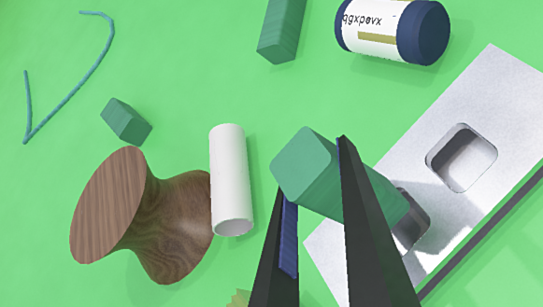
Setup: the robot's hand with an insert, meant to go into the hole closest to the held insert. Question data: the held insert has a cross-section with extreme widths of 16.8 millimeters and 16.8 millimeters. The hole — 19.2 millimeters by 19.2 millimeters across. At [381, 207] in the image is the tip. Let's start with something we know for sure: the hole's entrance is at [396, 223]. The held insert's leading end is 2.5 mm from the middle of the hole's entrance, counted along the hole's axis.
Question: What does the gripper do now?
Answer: Move the insert 2.2 mm down in the image and 6.5 mm toward the camera. Then push it straight in.
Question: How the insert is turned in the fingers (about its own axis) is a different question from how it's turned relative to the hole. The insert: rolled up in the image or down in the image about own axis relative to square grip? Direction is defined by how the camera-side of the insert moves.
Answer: up
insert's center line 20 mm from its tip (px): [350, 190]
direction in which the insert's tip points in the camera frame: [0.57, 0.44, 0.69]
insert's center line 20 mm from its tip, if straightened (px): [350, 190]
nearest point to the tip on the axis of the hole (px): [392, 221]
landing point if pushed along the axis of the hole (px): [384, 209]
